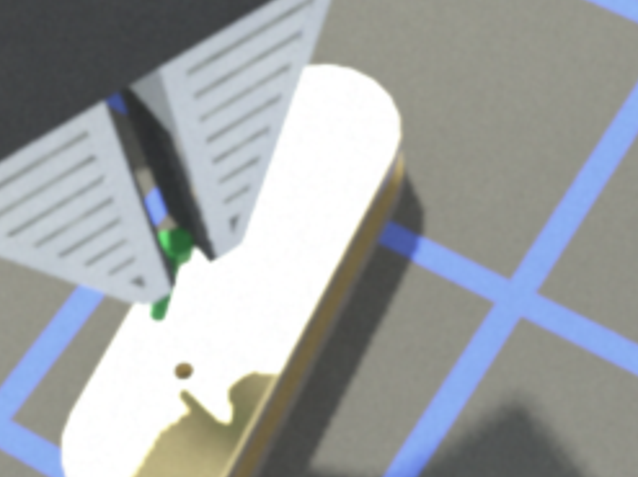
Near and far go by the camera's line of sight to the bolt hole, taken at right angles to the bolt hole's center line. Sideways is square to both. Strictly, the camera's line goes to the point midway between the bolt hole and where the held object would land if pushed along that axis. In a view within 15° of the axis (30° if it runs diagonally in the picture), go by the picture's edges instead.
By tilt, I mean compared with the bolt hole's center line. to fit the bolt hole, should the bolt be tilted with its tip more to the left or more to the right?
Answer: right
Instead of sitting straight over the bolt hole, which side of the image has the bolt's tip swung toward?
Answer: Left
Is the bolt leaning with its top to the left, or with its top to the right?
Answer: Top to the right
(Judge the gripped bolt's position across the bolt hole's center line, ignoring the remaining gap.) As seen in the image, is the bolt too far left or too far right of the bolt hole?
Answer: Too far left
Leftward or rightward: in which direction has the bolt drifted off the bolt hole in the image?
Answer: Leftward
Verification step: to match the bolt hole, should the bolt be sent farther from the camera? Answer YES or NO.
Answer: NO
